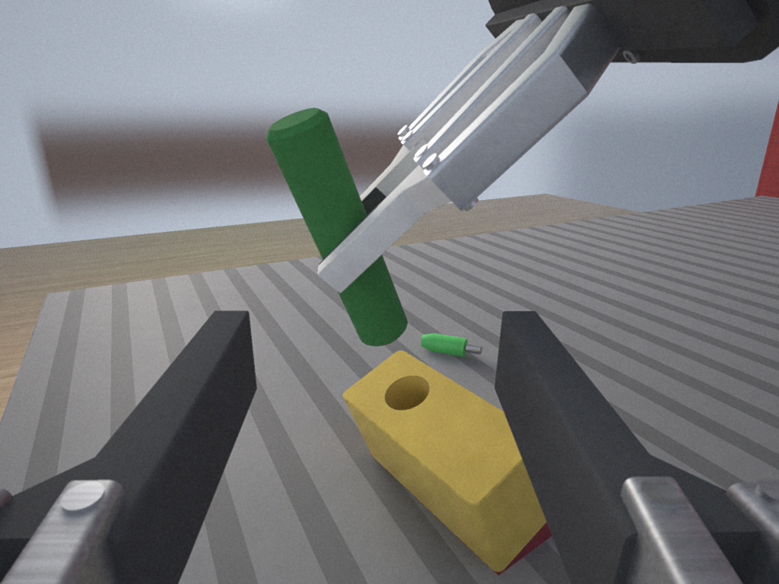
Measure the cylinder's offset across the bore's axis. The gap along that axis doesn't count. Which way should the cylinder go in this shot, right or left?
It should go left.
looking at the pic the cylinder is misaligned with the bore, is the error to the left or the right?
to the right
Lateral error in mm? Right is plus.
0.8 mm
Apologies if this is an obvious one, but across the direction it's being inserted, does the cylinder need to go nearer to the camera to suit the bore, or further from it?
further
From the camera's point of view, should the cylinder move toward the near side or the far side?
Toward the far side.
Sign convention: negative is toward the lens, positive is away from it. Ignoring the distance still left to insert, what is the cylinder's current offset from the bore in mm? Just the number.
-1.8
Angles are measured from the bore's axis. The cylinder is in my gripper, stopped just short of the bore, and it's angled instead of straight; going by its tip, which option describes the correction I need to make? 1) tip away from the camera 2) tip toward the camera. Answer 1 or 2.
2
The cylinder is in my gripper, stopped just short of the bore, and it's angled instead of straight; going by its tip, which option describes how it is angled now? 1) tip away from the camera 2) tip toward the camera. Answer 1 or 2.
1
